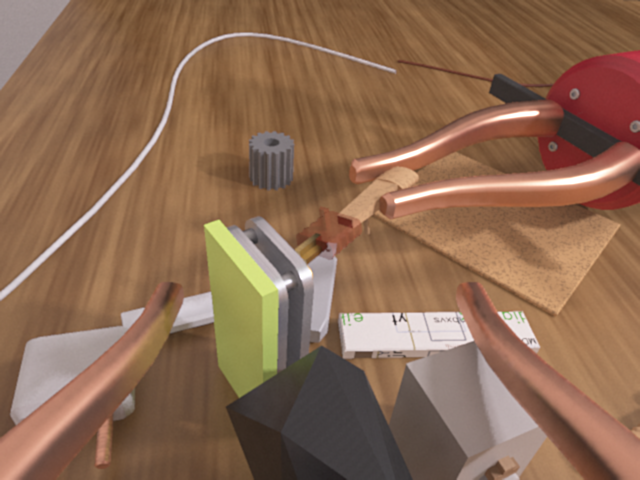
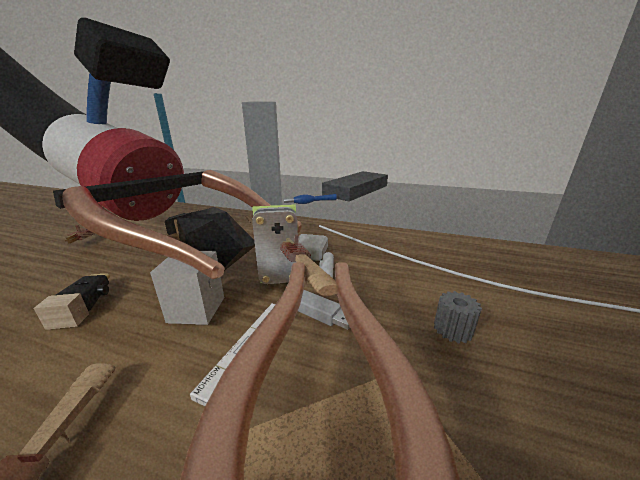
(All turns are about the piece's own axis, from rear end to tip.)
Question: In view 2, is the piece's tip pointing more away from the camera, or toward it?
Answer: away
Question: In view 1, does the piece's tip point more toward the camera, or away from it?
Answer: toward
